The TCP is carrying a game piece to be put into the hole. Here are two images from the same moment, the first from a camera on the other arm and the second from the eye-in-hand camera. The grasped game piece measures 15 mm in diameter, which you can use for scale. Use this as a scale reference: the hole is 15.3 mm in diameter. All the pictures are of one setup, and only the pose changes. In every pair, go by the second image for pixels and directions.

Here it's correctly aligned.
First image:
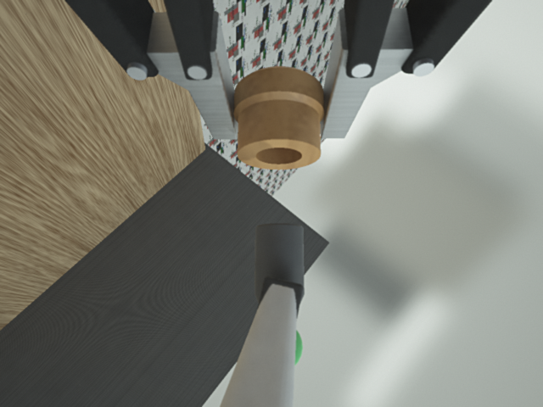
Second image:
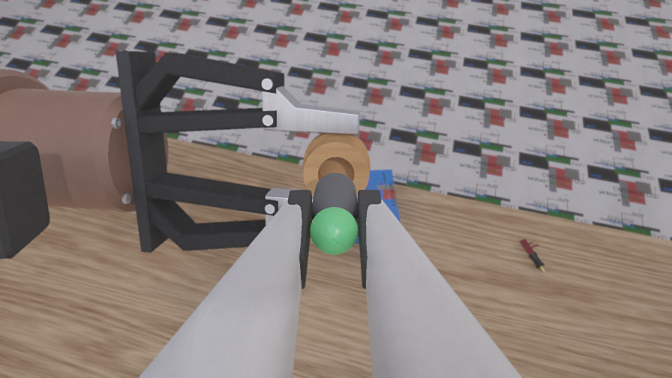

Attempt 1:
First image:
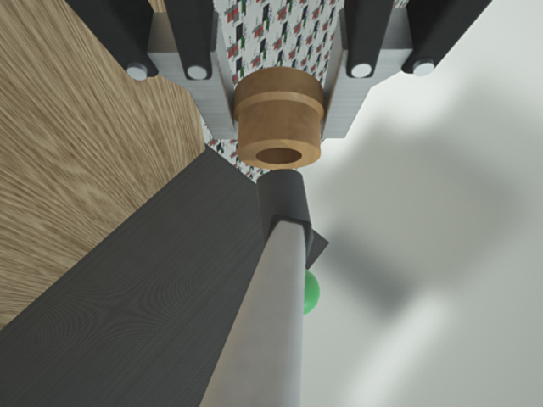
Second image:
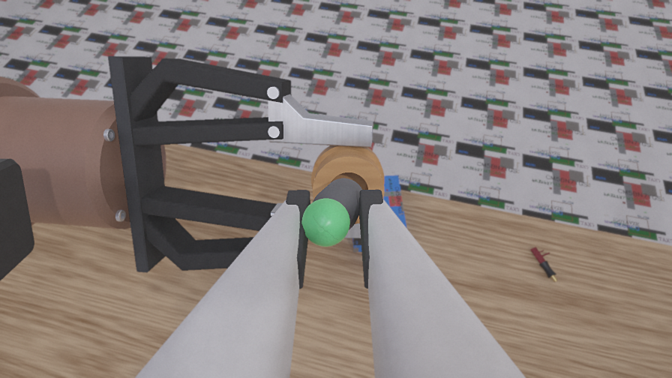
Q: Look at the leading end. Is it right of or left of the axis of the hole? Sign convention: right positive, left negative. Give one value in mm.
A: -1.7

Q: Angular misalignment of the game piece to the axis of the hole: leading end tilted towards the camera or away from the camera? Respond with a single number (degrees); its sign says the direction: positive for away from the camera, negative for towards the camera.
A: 8

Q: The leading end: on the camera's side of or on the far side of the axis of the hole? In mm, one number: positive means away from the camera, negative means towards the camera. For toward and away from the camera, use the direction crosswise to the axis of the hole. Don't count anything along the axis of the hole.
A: -0.2
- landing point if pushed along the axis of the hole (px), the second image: (344, 191)

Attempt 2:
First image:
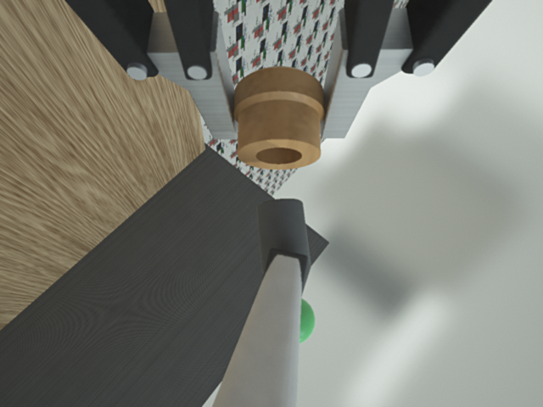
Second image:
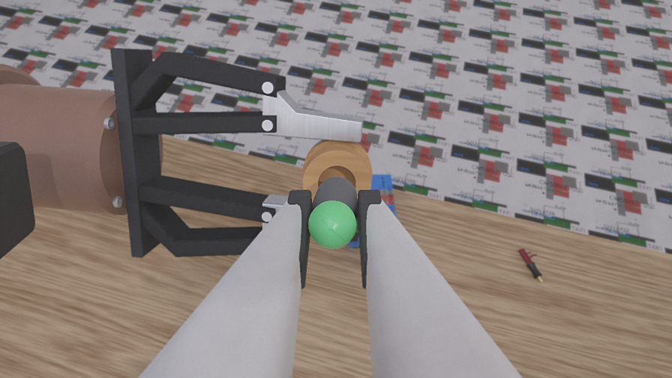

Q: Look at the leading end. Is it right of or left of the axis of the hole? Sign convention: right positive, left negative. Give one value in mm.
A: 0.0

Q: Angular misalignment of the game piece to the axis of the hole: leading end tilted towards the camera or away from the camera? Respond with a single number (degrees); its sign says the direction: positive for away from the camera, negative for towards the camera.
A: 6

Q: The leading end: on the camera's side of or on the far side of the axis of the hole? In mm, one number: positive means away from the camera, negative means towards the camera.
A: -0.1
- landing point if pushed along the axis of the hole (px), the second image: (337, 183)
